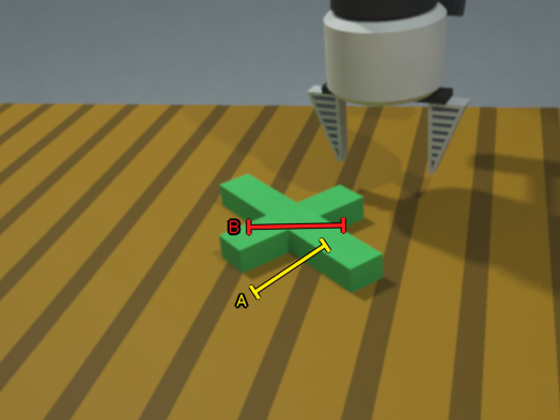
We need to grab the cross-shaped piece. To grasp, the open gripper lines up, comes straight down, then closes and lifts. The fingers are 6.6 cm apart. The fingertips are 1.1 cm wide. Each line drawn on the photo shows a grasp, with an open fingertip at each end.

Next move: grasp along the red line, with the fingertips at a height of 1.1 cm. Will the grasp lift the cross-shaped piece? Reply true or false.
true
